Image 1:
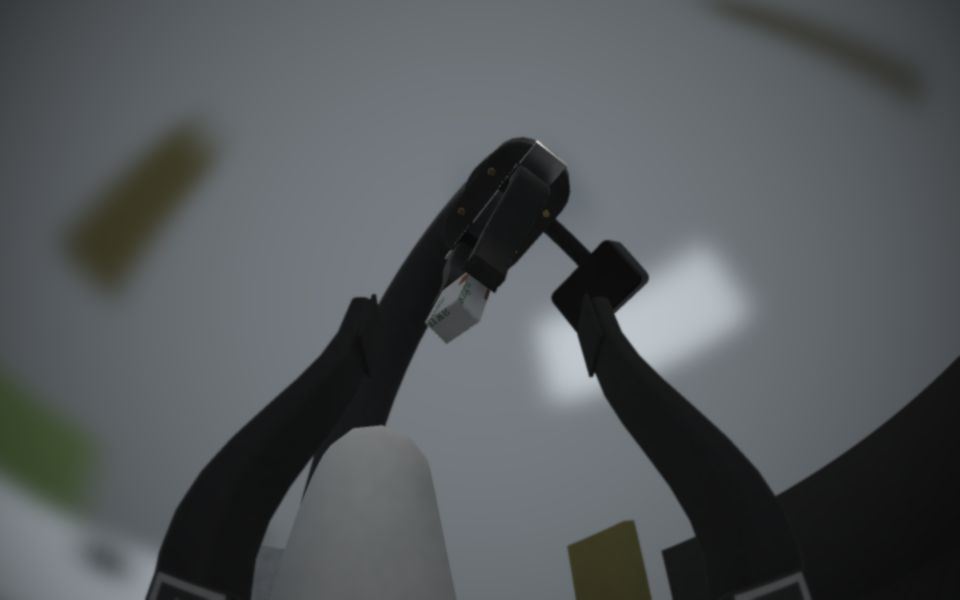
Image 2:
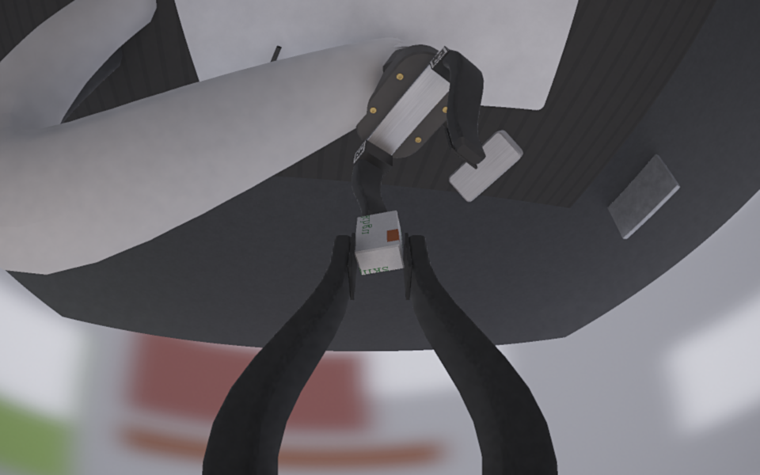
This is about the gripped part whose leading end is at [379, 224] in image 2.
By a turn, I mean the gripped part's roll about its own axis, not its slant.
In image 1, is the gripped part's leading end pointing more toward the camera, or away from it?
Toward

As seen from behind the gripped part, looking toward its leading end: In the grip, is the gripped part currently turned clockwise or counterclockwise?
Counterclockwise

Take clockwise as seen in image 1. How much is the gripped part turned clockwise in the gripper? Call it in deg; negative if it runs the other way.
12

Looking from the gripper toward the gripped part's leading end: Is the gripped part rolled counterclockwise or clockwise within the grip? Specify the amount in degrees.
Counterclockwise, 12°

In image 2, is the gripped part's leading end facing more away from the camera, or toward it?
Away
